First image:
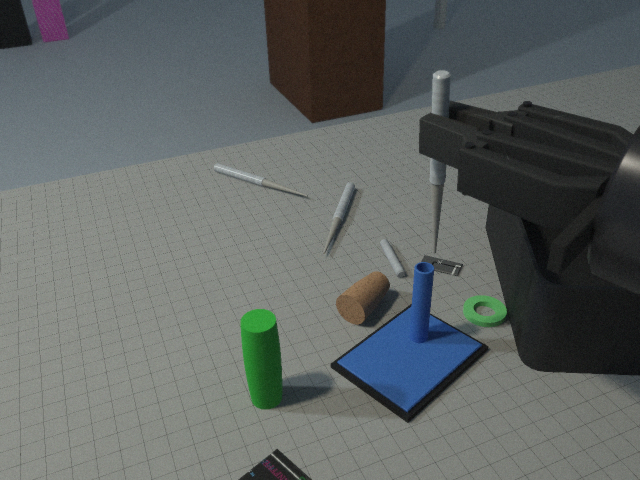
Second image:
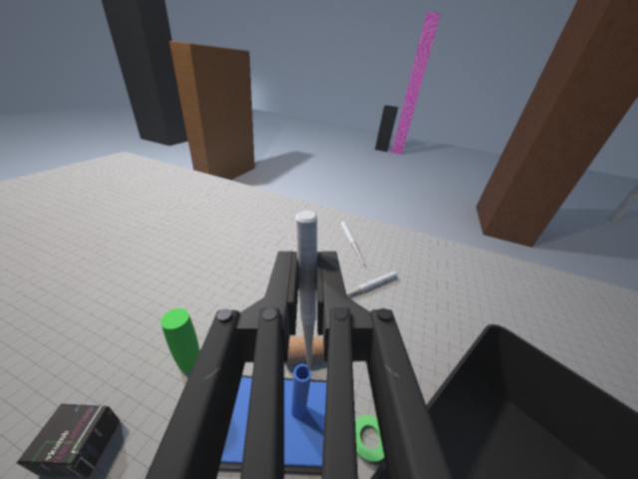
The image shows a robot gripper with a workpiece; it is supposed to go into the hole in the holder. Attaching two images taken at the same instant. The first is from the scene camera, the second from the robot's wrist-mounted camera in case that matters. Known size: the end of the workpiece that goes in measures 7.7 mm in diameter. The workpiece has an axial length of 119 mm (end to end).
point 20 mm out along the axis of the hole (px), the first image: (426, 241)
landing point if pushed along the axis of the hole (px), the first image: (433, 267)
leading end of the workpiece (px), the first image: (434, 252)
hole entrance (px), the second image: (302, 372)

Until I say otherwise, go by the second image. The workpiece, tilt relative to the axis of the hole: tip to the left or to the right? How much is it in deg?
4.7° right

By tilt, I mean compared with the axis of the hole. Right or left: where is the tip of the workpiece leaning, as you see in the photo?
right
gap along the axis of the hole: 11.7 mm

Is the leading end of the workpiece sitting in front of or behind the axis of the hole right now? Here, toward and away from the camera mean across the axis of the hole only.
in front

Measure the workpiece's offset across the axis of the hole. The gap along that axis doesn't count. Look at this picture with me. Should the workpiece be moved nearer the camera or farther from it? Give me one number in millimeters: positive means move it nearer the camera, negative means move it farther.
-3.9 mm
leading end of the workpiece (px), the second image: (309, 369)
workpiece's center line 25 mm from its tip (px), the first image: (436, 220)
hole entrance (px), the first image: (424, 267)

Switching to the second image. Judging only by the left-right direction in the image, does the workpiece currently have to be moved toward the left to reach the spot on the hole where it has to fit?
Yes
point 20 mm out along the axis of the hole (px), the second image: (304, 356)
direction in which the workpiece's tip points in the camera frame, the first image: [0.08, 0.79, 0.61]
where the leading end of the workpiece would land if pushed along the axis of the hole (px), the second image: (307, 378)
